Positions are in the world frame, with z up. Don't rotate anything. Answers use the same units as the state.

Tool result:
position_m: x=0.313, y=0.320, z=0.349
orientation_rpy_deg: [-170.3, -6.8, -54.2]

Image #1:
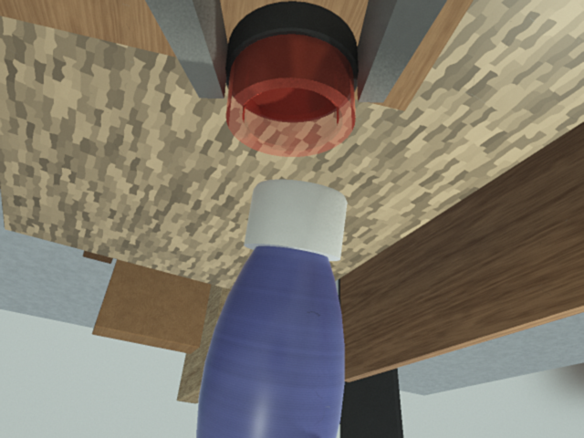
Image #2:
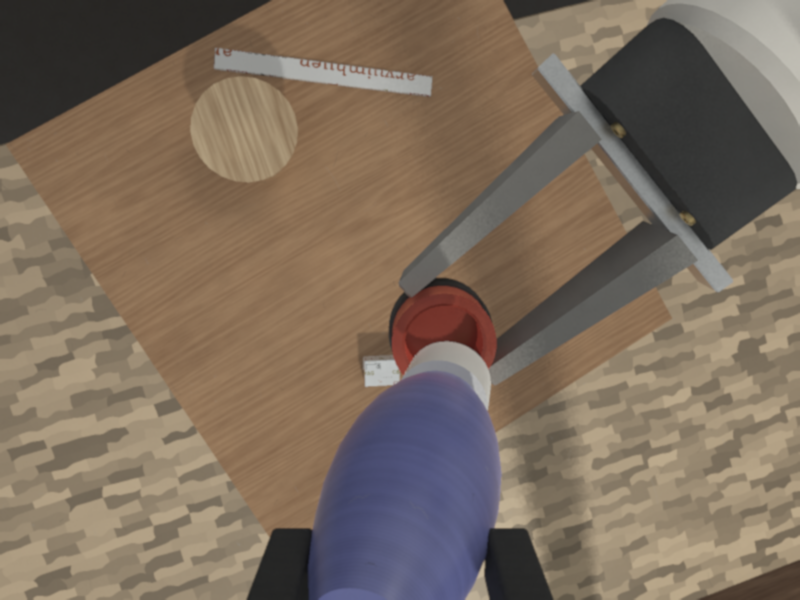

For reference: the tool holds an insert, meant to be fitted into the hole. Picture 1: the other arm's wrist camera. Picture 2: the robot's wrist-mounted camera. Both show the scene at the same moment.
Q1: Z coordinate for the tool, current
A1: 0.349 m
